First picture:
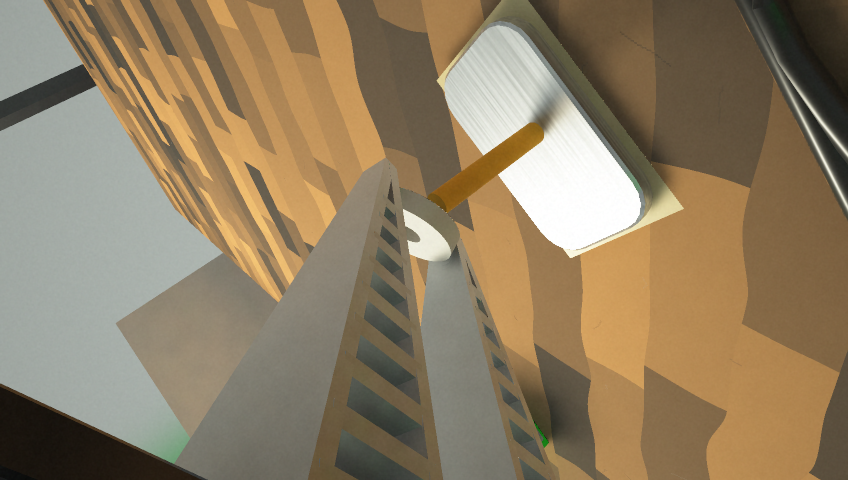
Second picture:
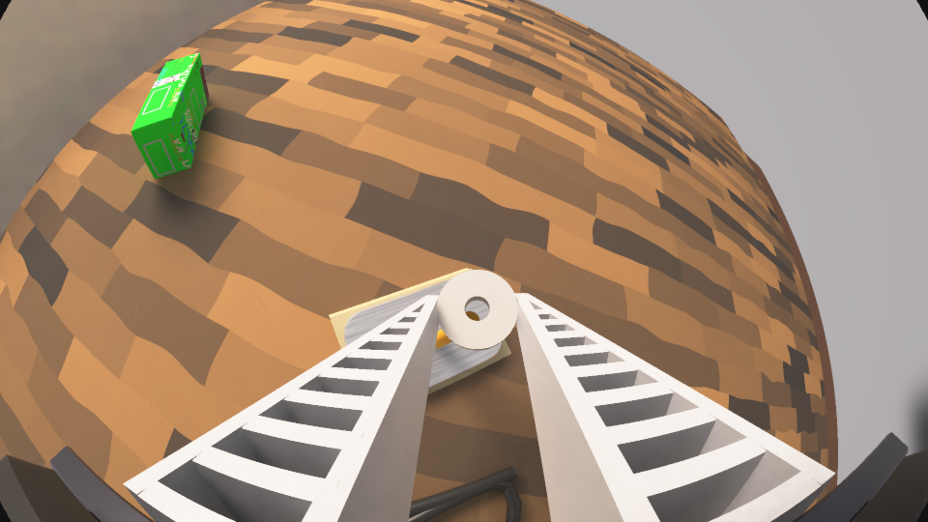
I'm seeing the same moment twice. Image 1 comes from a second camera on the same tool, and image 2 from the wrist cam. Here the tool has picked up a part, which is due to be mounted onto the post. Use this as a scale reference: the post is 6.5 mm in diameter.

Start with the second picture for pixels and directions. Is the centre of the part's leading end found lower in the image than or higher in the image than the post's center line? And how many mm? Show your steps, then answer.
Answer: Leading end at (477, 311), post at (470, 320)
Gap along the axis ≈ 5.8 mm
Pushed straight on, it lands at (470, 316)
Its miss has a component of 4.7 px toward the top of the picture
Scale that way ≈ 3.01 px/mm
Offset = 4.7 / 3.01 = 1.6 mm
=> 1.6 mm higher

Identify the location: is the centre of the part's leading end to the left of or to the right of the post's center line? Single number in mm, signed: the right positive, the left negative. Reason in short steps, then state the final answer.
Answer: Leading end at (477, 311), post at (470, 320)
Gap along the axis ≈ 5.8 mm
Pushed straight on, it lands at (470, 316)
Its miss has a component of 0.1 px to the left
Scale that way ≈ 2.92 px/mm
Offset = 0.1 / 2.92 = 0.0 mm
=> 0.0

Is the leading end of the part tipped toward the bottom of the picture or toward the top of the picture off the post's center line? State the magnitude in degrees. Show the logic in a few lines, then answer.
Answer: Leading end at (477, 311)
10 mm back along its center line: (477, 304)
If it were straight, that would be at (490, 303)
The difference has a component of 2.1 px toward the bottom of the picture
At about 3.45 px/mm, that's 2.1 / 3.45 = 0.6 mm
Its tail end leans asin(0.6 / 10) = 3° that way, so its leading end points toward the top of the picture
=> 3° up
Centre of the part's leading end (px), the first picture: (417, 216)
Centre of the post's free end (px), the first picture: (436, 204)
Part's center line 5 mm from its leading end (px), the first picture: (407, 232)
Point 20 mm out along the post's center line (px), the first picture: (379, 247)
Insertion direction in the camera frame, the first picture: [0.68, -0.52, 0.52]
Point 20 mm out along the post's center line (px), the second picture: (496, 304)
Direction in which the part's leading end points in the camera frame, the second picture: [0.04, 0.34, 0.94]
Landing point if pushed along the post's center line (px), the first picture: (432, 204)
